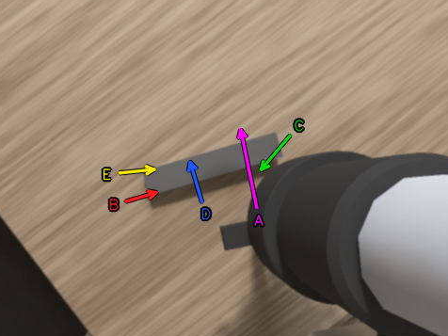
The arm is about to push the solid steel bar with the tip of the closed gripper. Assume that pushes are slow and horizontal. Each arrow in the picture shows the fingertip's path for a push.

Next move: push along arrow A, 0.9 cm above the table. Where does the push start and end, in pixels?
From [256, 207] to [240, 129]

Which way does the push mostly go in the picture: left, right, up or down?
up

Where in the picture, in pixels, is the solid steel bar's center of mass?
[211, 164]

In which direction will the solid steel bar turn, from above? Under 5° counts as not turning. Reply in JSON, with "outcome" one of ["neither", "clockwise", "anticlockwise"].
{"outcome": "anticlockwise"}
